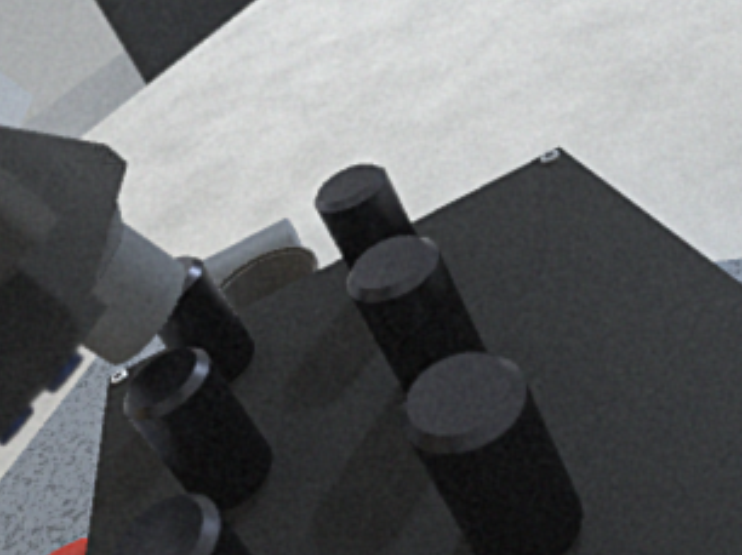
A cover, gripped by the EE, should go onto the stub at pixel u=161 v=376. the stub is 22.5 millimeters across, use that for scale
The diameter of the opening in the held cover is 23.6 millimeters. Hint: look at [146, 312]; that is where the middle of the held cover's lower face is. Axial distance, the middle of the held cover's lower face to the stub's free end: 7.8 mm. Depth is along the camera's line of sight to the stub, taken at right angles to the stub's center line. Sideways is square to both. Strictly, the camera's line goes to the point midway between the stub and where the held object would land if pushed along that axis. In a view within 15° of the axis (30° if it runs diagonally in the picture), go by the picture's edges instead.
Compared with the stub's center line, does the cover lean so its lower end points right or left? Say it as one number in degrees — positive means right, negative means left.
19
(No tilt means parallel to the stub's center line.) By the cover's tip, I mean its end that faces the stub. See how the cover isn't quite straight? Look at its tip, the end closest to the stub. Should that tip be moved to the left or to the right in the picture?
Left
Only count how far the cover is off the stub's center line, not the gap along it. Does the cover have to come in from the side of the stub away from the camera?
Yes
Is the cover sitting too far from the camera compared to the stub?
Yes
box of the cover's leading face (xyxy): [108, 262, 185, 365]
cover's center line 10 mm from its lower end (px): [113, 290]
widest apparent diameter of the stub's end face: 83 px
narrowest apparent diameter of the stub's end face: 40 px
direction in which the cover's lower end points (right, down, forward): [0.71, 0.57, 0.41]
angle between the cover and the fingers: 74°
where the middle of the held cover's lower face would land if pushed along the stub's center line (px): [163, 335]
